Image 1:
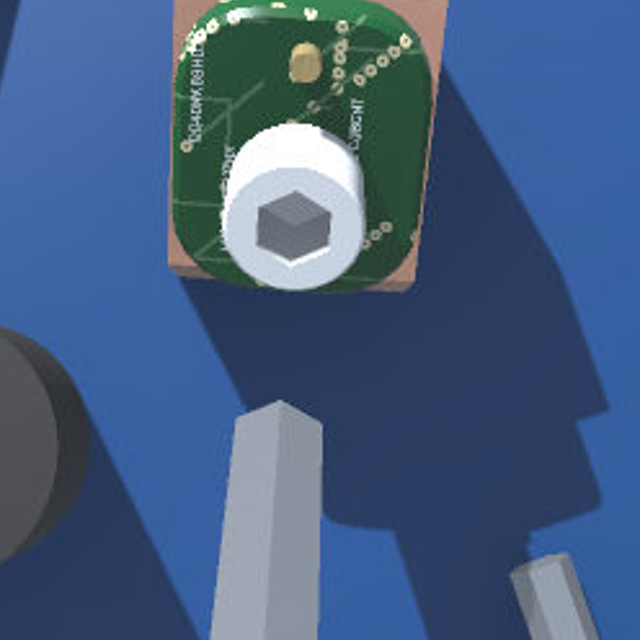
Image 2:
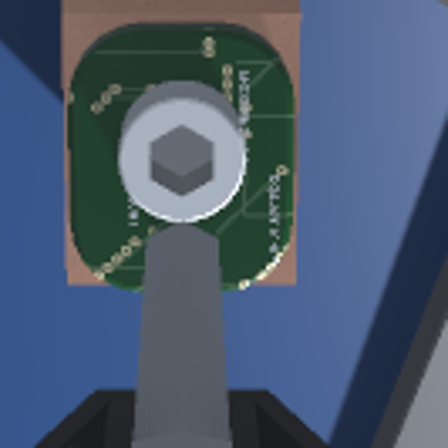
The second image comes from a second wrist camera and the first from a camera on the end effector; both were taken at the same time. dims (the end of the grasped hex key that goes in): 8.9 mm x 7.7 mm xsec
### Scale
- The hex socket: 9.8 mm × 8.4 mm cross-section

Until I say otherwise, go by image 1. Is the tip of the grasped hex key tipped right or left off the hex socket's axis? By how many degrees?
0.0°
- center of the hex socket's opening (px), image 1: [293, 229]
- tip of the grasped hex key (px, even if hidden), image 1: [278, 438]
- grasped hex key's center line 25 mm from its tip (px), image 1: [264, 626]
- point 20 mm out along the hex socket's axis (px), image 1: [287, 313]
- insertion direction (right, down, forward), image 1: [0.02, -0.49, 0.87]
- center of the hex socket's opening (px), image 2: [181, 160]
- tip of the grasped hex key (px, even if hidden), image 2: [182, 257]
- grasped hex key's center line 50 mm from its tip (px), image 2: [181, 431]
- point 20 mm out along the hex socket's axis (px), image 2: [181, 201]
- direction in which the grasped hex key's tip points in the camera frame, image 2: [0.00, -0.30, 0.96]
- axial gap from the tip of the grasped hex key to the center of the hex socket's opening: 43 mm
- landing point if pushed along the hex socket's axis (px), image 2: [182, 161]
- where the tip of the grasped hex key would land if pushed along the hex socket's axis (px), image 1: [293, 228]
